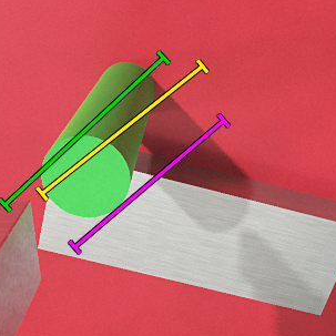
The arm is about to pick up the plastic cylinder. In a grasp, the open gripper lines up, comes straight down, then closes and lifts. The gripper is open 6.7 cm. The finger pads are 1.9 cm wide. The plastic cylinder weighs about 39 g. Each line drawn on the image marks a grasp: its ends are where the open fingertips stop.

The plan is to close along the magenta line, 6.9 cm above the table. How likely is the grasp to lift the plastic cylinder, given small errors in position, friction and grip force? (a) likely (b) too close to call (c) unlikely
c
